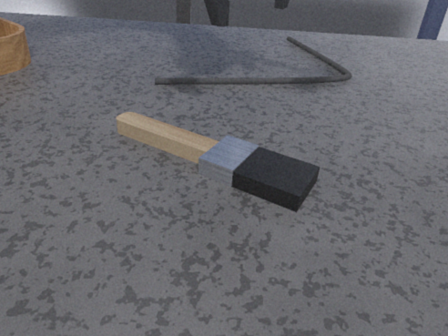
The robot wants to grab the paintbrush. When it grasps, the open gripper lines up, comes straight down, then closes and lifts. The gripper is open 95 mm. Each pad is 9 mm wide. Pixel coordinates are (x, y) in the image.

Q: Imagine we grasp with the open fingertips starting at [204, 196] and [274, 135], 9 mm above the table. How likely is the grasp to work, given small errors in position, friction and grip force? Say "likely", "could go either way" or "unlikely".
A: likely
